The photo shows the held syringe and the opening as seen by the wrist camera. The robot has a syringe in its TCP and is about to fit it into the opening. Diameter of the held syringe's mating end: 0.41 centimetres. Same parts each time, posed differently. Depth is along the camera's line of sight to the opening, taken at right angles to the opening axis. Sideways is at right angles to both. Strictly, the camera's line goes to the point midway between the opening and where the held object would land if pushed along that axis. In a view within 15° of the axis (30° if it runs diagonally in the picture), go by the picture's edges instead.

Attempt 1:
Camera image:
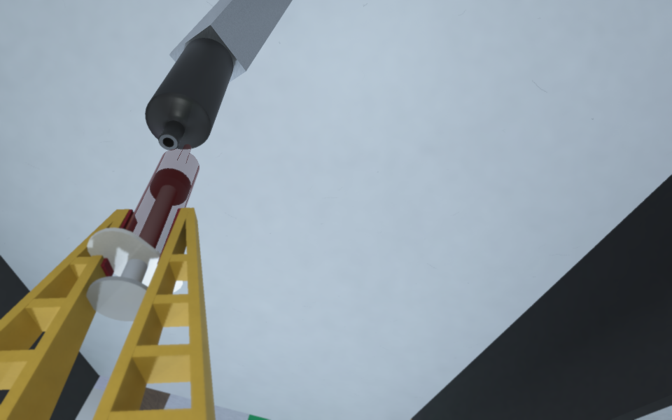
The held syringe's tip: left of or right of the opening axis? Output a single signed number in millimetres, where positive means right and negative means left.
8.7

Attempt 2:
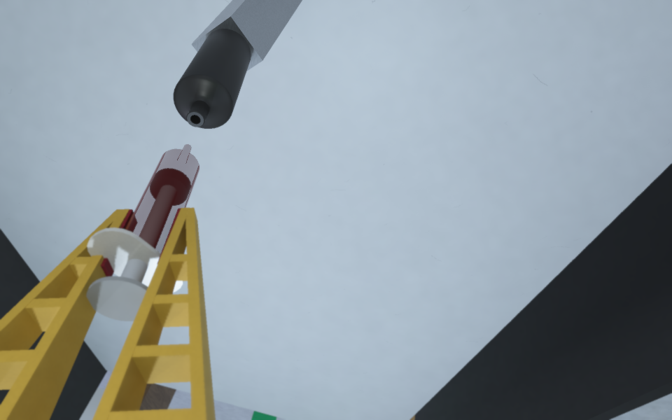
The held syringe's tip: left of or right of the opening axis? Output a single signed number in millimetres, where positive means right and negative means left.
2.3
